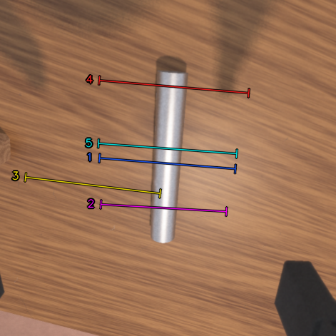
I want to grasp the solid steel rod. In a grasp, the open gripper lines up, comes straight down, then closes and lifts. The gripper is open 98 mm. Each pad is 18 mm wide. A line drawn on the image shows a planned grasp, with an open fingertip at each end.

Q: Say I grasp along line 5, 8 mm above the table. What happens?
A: It's held firmly, and lifts cleanly.
